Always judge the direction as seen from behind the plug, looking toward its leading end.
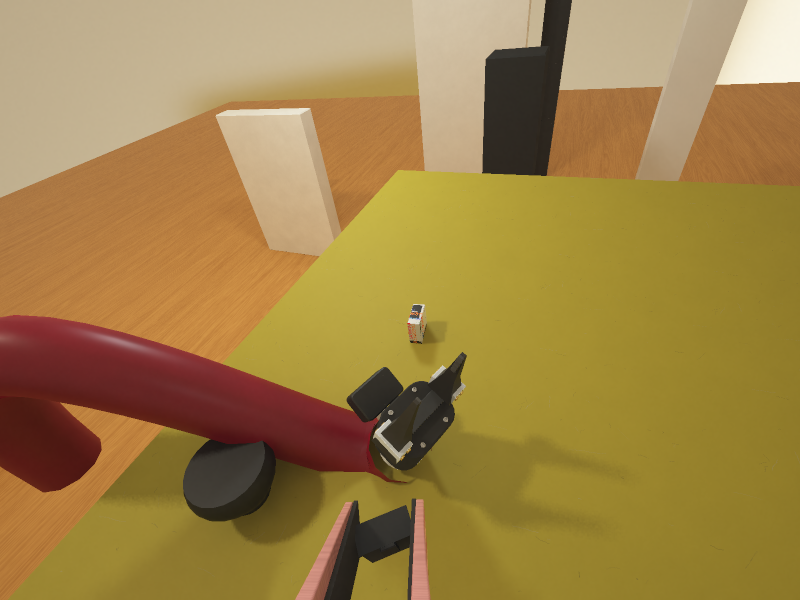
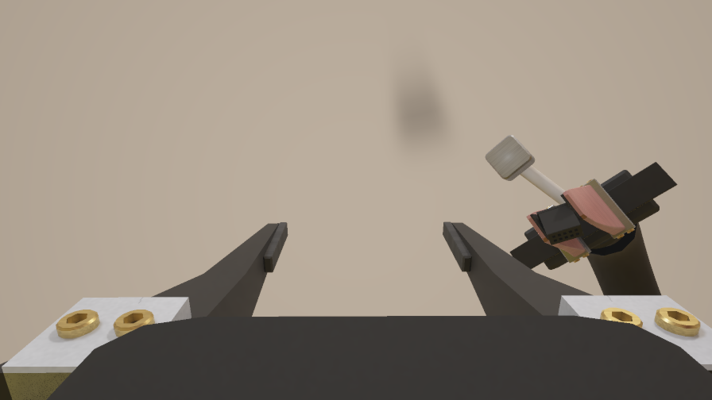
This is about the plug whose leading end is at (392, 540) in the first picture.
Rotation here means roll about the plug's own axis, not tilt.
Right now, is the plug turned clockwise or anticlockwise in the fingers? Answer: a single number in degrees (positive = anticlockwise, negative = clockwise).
+18
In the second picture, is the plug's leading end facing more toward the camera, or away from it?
Toward
